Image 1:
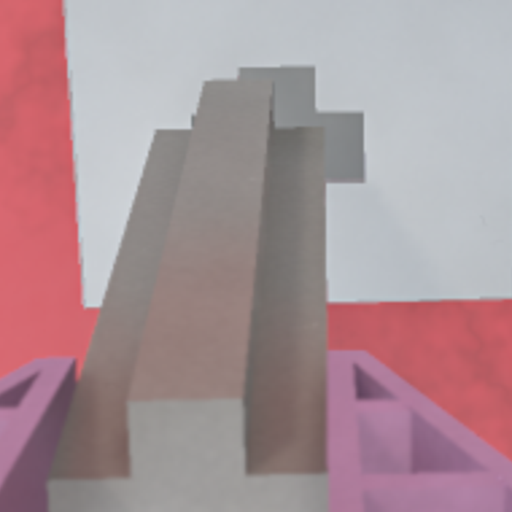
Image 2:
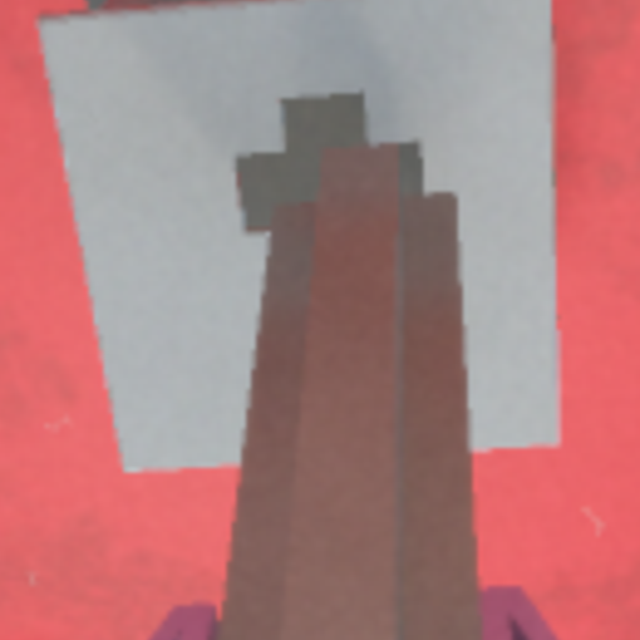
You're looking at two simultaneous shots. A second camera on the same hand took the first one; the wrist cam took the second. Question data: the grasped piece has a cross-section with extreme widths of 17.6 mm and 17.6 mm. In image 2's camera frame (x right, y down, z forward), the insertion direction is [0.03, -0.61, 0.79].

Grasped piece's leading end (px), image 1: [241, 160]
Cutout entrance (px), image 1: [278, 148]
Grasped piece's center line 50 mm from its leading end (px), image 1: [216, 340]
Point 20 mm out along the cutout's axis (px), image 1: [275, 213]
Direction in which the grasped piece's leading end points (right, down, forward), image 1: [-0.04, -0.29, 0.96]
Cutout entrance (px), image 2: [330, 188]
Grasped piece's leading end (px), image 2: [367, 232]
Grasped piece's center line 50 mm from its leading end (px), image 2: [358, 525]
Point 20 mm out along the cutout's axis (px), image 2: [322, 271]
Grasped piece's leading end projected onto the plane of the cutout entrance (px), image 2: [369, 200]
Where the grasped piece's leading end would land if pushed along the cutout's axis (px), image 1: [243, 136]

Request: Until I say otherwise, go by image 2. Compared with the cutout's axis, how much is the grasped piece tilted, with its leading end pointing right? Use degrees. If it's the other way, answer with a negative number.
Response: -1

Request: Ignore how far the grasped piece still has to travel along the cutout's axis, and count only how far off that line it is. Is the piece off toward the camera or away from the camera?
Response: away from the camera

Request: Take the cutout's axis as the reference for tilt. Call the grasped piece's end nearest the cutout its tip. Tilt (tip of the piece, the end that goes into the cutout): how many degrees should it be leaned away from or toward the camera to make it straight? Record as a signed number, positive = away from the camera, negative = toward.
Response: 3°

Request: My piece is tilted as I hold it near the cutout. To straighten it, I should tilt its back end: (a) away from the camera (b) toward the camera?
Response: b
